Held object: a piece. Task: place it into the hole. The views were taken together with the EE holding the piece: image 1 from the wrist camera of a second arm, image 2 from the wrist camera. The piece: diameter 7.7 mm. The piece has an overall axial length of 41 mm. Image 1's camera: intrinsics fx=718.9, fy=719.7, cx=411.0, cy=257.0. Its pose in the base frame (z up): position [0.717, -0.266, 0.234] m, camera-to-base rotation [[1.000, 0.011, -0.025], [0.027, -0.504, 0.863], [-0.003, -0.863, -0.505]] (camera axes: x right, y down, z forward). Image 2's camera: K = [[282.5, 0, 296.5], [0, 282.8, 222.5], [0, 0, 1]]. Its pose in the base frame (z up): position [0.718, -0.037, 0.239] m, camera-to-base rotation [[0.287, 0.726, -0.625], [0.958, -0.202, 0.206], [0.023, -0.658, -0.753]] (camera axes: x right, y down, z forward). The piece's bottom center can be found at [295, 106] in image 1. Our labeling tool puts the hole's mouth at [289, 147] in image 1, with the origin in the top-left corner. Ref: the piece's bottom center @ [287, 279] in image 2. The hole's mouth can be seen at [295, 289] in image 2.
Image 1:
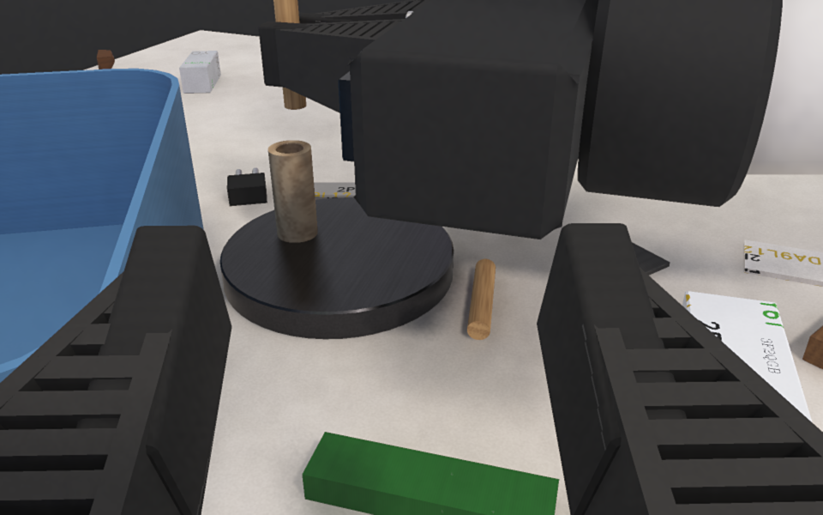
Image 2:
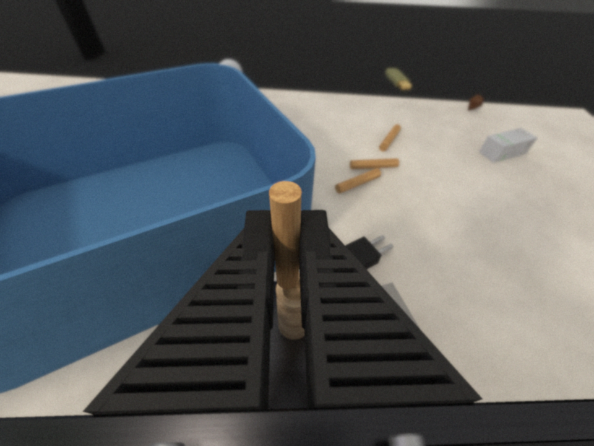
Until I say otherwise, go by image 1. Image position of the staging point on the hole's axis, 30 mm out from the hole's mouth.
[281, 66]
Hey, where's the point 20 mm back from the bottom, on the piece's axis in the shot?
[290, 48]
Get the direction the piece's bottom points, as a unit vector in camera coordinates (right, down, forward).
[0.01, 0.86, 0.51]
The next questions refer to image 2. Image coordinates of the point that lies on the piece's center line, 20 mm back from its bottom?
[286, 244]
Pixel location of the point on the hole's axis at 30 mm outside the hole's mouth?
[297, 244]
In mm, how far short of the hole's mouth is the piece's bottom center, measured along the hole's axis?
17.3 mm
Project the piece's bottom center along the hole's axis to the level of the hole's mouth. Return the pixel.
[287, 301]
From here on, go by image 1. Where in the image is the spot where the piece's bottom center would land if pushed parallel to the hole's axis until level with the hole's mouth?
[299, 152]
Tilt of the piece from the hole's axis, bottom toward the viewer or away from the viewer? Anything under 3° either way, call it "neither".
neither
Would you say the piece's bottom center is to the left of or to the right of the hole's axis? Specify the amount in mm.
right, 3.4 mm
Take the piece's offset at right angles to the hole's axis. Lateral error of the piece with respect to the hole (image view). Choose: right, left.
Right
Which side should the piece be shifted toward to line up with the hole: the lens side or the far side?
the far side
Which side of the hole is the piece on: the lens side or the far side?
the lens side
